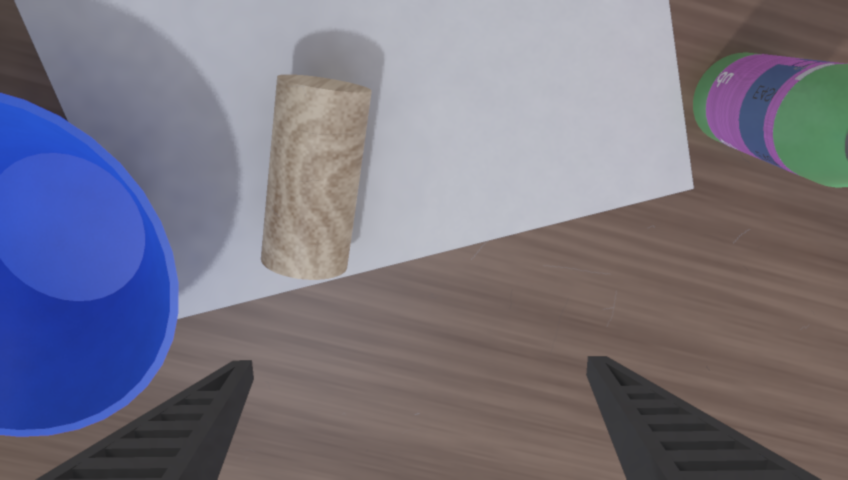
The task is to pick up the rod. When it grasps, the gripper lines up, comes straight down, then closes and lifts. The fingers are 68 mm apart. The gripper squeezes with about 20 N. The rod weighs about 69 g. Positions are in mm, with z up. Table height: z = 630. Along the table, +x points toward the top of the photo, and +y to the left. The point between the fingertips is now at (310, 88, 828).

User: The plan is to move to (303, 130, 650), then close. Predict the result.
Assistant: It's held firmly, and lifts cleanly.
